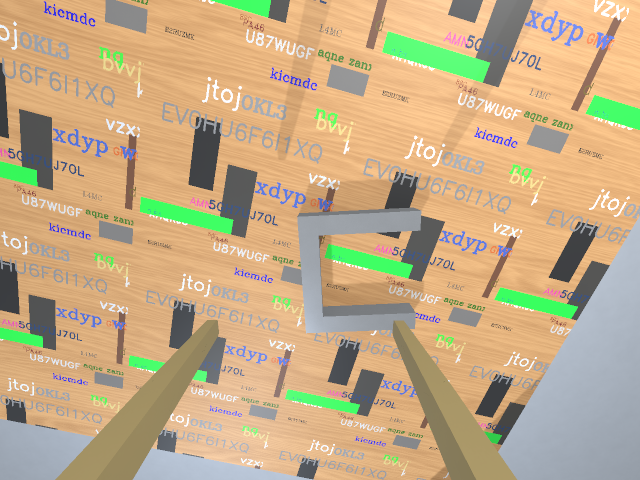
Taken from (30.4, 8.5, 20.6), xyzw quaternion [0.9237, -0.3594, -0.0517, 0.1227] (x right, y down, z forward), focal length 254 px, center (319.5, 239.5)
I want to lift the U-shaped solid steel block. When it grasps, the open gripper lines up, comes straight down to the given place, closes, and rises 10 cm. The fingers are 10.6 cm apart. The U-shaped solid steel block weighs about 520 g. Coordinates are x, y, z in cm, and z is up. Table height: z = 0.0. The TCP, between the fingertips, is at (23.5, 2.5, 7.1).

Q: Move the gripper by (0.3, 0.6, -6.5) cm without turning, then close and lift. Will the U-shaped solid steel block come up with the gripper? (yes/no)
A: yes
